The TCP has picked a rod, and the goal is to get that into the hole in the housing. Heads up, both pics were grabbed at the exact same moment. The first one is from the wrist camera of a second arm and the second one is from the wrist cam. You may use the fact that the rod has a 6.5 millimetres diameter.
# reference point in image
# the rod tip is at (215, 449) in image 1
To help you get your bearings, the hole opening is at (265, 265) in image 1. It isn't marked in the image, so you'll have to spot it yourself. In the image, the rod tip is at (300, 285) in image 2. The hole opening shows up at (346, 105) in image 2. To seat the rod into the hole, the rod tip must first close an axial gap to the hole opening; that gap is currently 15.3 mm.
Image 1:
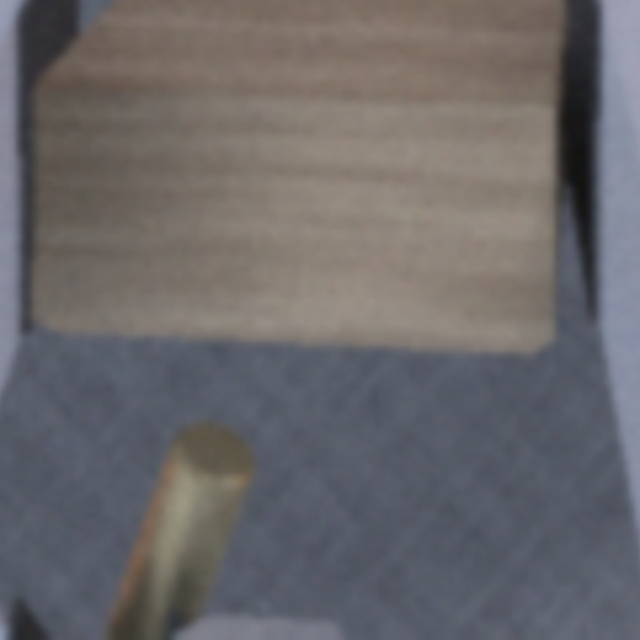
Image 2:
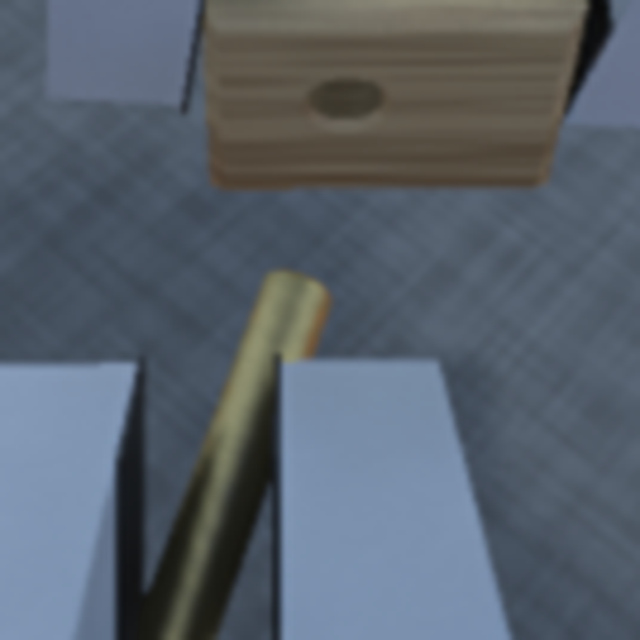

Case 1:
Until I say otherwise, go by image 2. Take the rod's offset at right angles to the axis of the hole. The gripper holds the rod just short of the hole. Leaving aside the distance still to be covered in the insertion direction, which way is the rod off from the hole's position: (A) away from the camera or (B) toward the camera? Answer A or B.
A
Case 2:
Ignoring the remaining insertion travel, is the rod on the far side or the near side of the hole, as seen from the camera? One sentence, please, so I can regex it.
It is on the far side.
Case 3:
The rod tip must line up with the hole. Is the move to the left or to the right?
right
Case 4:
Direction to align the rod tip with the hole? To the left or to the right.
right
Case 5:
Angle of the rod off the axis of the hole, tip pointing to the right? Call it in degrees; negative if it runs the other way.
20
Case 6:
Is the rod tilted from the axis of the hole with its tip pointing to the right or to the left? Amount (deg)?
right, 20 degrees
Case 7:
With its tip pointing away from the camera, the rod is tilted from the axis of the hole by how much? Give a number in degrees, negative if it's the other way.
-6
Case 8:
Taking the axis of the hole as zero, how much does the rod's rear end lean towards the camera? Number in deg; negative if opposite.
-6
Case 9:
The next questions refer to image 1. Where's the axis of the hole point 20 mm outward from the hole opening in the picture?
(259, 560)
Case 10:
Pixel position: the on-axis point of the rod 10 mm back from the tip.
(171, 571)
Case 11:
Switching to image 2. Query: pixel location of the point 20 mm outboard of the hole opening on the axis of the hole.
(352, 305)
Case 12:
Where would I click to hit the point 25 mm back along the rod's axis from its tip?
(196, 574)
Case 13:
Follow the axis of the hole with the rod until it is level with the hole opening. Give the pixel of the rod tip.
(299, 136)
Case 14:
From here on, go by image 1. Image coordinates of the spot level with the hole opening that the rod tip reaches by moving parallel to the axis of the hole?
(220, 232)
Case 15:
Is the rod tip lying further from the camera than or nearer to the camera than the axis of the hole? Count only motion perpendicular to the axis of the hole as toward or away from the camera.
further
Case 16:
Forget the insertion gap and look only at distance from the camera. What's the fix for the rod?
Move it toward the camera.
